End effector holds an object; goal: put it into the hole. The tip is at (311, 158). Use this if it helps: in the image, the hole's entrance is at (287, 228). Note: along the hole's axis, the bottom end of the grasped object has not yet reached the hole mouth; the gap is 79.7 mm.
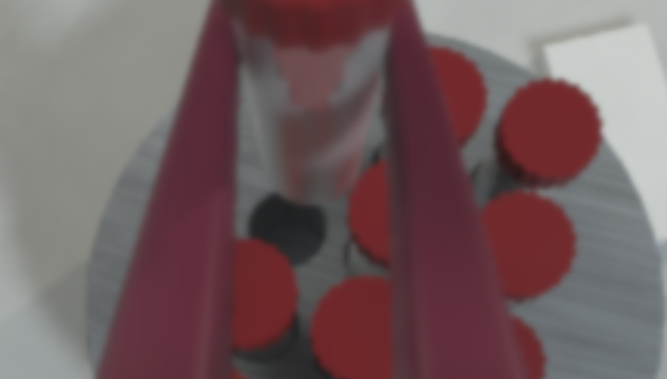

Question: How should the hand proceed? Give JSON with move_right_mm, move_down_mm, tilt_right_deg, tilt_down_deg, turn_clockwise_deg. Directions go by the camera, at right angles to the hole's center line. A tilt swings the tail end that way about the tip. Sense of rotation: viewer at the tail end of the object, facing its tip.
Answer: {"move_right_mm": -5.7, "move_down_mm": -2.9, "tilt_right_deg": 0, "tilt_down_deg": -2, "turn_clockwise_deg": 0}

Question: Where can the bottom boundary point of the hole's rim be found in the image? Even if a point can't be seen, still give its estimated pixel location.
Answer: (287, 266)

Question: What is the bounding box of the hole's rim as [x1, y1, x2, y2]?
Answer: [249, 191, 326, 266]

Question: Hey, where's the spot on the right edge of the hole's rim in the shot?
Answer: (326, 228)

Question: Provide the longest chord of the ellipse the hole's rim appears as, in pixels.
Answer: 78

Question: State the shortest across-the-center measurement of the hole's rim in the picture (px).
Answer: 75

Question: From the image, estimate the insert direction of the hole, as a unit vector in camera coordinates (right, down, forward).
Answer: [-0.01, 0.45, 0.89]

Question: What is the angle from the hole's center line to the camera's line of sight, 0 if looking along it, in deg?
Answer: 11

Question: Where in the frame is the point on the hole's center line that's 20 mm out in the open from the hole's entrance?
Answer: (286, 212)

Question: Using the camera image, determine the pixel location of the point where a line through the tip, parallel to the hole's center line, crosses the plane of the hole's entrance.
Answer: (311, 240)

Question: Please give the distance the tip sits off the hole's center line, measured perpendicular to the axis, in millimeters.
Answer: 6
